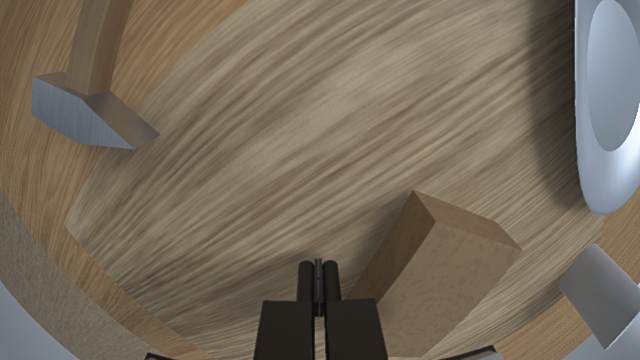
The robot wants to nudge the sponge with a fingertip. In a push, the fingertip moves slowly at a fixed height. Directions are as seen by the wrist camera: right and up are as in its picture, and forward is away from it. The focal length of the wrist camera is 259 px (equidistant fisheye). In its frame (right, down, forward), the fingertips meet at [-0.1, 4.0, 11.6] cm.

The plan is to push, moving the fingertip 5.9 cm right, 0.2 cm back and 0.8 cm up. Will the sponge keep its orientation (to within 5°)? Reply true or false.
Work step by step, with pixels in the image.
The push goes from [318, 265] to [439, 245].
In the image, it goes mostly right.
The center of mass is at [421, 292]. Projected to the push's height, it's at [418, 287].
The push's line passes above the center of mass.
Pushing right, above the center of mass, turns it clockwise.
Answer: false

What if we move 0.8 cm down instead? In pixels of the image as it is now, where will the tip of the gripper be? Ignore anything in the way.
[318, 281]

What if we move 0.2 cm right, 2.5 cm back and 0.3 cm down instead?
[323, 295]
